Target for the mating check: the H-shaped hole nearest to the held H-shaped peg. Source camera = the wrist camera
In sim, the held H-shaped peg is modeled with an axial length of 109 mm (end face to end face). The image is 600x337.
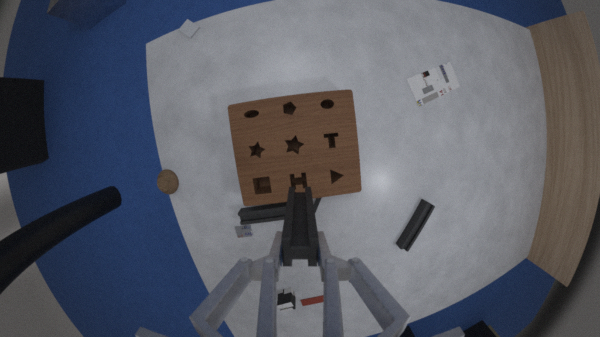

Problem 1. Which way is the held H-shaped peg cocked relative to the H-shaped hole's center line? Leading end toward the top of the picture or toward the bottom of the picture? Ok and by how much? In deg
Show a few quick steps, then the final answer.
Leading end at [300, 196]
50 mm back along its center line: [300, 215]
If it were straight, that would be at [301, 213]
The difference has a component of 2.3 px toward the bottom of the picture
At about 1.01 px/mm, that's 2.3 / 1.01 = 2.3 mm
Its back end leans asin(2.3 / 50) = 3° that way, so its leading end points toward the top of the picture
Answer: Up, 3 degrees

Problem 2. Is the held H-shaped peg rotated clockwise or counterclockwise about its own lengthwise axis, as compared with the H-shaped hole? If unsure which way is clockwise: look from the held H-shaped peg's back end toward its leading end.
Clockwise

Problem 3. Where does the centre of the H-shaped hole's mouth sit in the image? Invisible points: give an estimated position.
[298, 181]

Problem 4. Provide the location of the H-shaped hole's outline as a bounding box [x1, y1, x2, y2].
[289, 172, 307, 189]

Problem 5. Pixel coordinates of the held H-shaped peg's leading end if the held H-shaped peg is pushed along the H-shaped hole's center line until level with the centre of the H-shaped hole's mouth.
[298, 178]
